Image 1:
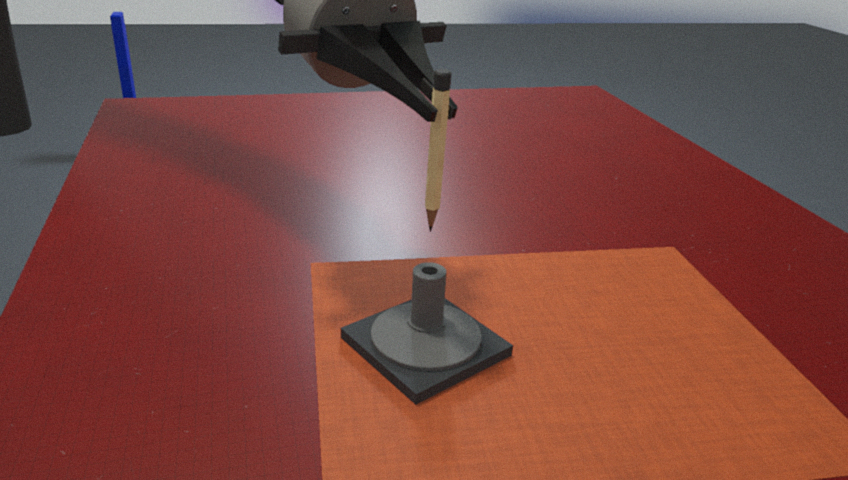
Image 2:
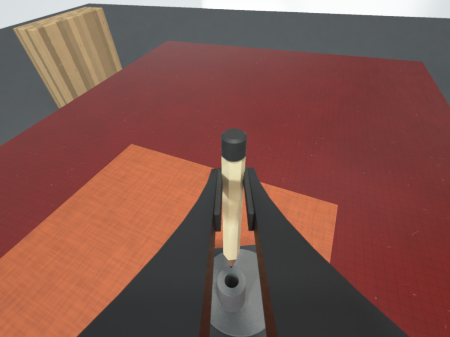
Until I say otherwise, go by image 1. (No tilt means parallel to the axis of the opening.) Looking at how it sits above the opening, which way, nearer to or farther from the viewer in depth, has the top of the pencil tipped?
Toward the viewer

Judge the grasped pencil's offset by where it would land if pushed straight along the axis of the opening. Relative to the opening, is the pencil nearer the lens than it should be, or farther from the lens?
Farther

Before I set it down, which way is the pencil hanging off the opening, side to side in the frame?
Left
